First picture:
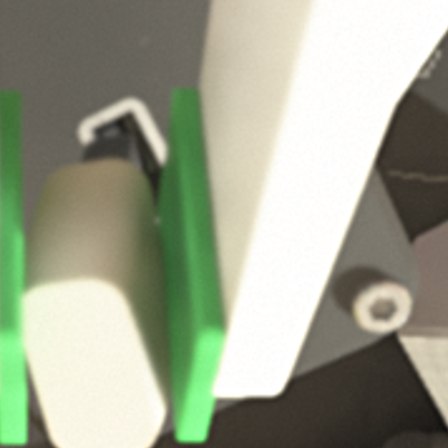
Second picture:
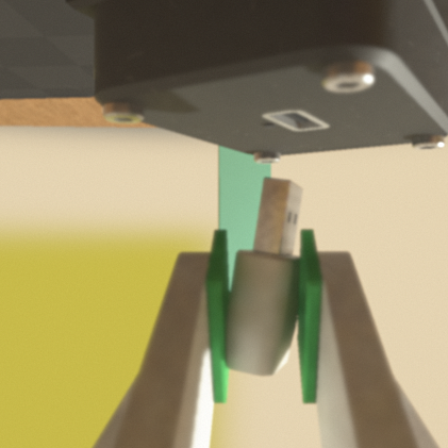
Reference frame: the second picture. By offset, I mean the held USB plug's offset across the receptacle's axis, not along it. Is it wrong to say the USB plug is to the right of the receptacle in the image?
Yes
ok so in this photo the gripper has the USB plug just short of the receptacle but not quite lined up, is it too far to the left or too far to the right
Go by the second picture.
too far to the left
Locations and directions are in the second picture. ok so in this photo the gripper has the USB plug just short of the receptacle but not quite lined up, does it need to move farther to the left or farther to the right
farther to the right
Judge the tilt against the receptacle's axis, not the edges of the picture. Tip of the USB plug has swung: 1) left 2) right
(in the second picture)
2
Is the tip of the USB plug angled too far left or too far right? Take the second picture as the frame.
Too far right
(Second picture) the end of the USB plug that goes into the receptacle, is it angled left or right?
right
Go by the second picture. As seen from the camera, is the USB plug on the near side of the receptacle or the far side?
near
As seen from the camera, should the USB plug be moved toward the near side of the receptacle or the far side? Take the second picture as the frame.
far
